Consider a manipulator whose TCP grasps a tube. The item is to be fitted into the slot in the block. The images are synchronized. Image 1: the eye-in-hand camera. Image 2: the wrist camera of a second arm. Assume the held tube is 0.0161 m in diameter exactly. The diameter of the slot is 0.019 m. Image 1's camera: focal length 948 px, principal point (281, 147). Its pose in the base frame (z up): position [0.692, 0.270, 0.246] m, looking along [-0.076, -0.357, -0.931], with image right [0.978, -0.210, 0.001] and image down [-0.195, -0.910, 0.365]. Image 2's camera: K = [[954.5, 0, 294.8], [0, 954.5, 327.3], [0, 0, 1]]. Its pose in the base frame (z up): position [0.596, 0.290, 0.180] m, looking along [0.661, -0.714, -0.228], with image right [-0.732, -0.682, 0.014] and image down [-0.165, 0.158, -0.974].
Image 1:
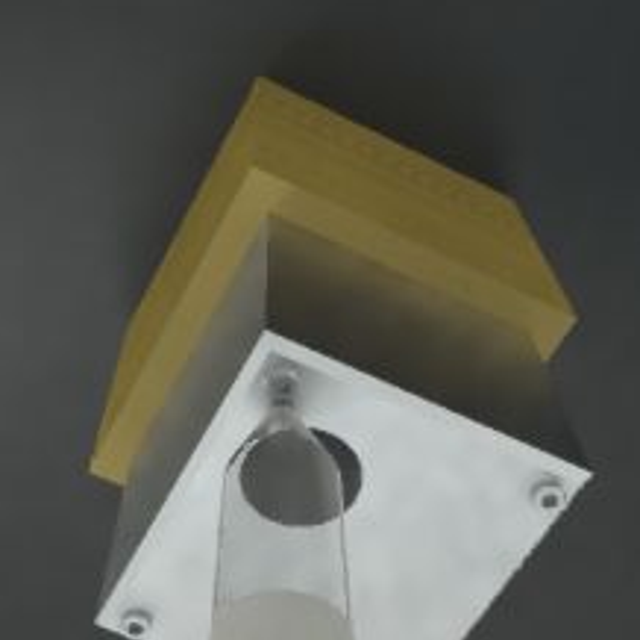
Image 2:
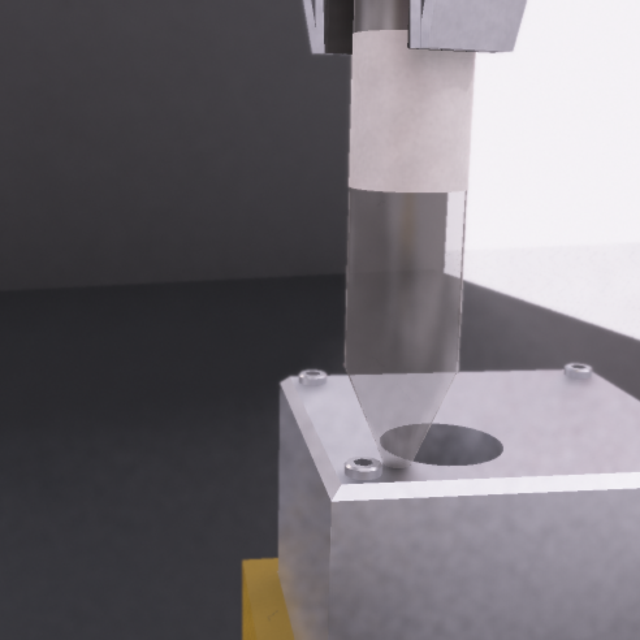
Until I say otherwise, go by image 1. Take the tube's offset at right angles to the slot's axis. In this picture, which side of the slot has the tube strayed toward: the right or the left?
It has strayed toward the left.
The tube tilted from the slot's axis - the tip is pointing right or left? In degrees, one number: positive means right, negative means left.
0
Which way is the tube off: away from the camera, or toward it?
toward
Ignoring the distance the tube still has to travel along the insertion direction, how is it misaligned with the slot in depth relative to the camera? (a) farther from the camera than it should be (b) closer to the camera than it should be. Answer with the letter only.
b
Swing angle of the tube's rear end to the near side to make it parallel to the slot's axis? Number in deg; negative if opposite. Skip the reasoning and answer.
0
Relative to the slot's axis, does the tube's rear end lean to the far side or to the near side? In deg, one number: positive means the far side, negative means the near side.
0
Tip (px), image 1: (281, 416)
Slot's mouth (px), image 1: (301, 478)
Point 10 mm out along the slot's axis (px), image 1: (302, 526)
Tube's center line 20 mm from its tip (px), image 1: (281, 513)
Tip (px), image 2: (397, 463)
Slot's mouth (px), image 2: (441, 443)
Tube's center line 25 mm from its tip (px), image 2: (403, 294)
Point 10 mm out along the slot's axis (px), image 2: (444, 381)
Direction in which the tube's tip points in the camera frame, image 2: [-0.01, 0.97, 0.23]
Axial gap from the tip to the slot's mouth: 0.0 cm
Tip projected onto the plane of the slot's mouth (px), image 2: (397, 464)
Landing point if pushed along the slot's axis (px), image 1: (281, 415)
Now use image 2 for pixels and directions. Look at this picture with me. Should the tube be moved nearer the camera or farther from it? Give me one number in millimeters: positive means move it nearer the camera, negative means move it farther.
-10 mm
